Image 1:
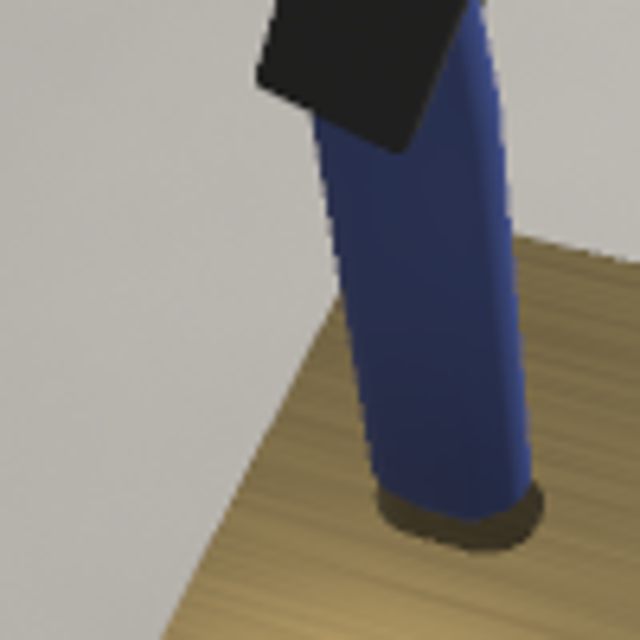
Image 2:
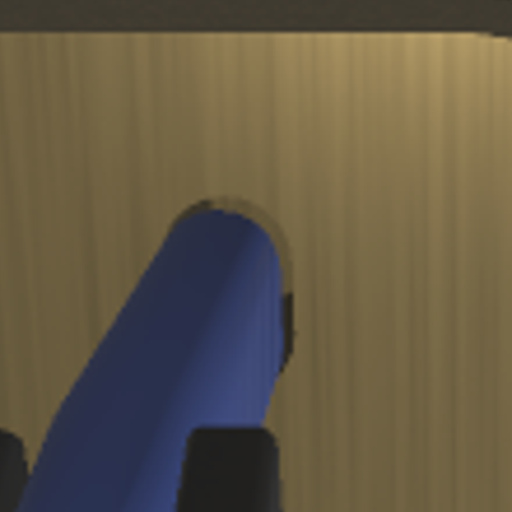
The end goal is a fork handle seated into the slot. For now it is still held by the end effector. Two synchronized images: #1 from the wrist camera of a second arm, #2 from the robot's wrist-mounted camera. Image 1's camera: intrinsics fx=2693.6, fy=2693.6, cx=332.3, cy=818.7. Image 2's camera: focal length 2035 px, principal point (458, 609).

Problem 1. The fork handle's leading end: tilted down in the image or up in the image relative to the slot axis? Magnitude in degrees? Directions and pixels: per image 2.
0°
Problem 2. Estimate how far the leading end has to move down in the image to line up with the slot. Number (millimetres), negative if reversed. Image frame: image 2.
+0.4
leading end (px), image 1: (453, 491)
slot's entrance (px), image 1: (459, 499)
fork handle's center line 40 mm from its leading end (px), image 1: (417, 208)
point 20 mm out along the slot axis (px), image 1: (442, 369)
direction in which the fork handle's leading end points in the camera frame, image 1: [0.11, 0.48, 0.87]
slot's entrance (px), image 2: (228, 298)
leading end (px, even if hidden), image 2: (226, 296)
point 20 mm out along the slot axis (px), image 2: (200, 362)
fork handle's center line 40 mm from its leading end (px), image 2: (160, 444)
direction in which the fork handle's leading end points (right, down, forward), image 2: [0.00, -0.38, 0.93]
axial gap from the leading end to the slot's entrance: 1.2 mm
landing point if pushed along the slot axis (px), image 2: (228, 292)
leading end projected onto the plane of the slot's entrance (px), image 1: (454, 498)
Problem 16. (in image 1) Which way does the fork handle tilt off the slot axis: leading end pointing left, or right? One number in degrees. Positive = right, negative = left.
0
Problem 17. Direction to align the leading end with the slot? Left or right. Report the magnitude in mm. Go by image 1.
right, 0.4 mm
